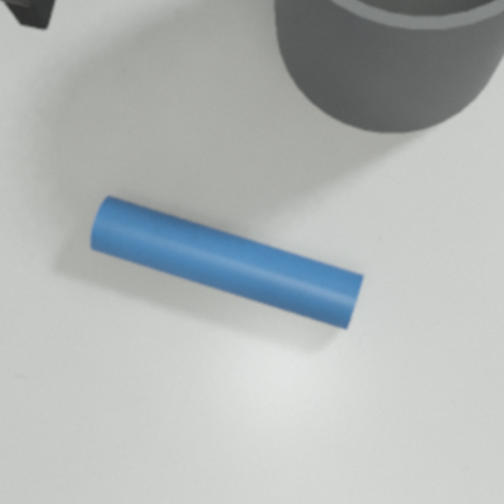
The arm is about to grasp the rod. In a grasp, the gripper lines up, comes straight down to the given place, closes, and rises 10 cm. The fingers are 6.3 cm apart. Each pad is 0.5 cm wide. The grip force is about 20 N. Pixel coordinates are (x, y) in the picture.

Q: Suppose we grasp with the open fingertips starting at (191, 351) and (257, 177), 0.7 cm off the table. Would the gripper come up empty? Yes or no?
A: No
